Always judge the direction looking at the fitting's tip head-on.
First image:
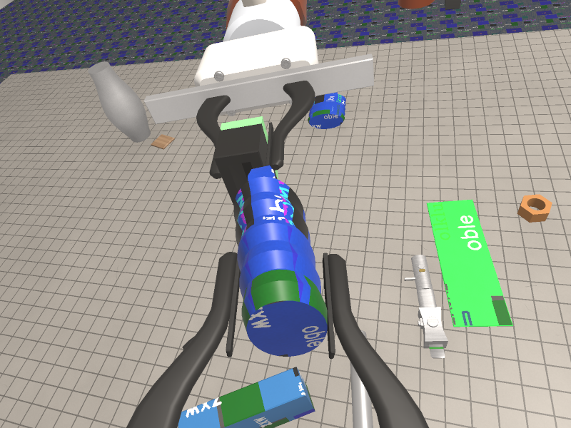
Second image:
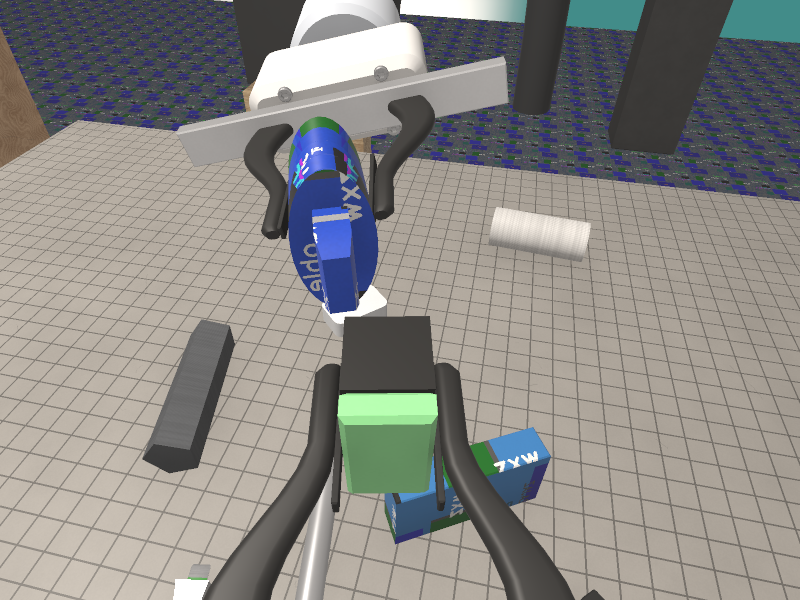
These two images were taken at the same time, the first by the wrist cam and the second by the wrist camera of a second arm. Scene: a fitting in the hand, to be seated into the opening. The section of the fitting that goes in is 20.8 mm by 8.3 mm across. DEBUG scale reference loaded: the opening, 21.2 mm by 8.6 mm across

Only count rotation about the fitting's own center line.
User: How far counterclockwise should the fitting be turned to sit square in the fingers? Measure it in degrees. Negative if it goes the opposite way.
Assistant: 10

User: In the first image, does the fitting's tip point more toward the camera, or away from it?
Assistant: away
